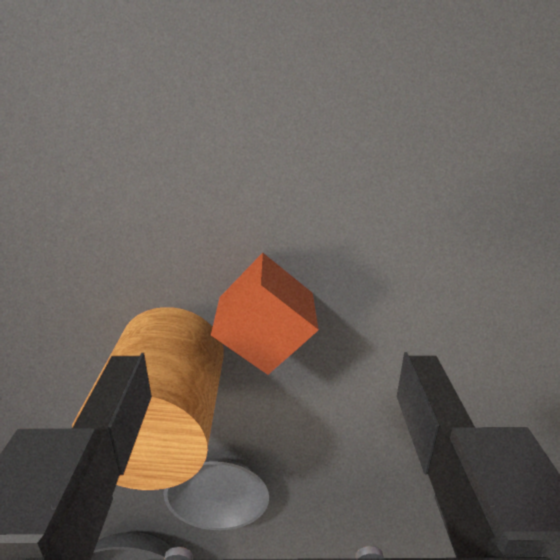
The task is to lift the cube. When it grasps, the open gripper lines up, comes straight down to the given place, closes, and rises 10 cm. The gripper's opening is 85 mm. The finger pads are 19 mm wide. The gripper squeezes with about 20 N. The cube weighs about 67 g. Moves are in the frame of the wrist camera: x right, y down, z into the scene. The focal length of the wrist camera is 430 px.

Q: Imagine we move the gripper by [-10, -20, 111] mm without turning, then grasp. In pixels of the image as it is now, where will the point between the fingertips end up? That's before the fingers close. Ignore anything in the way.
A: [259, 299]

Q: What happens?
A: It's held firmly, and lifts cleanly.
